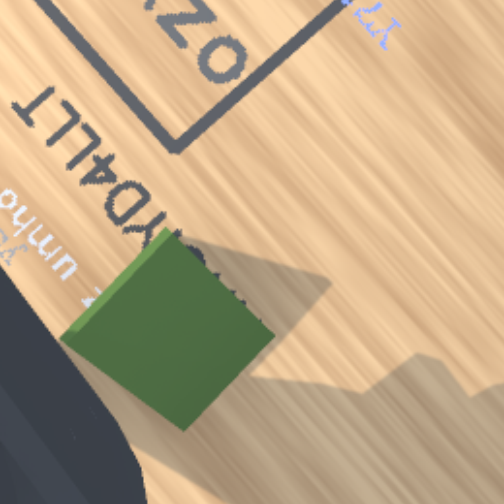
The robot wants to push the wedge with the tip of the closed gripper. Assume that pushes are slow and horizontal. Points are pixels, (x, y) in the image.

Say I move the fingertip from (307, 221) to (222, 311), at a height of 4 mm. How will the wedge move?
It slides, and turns clockwise by about 15° (seen from above).
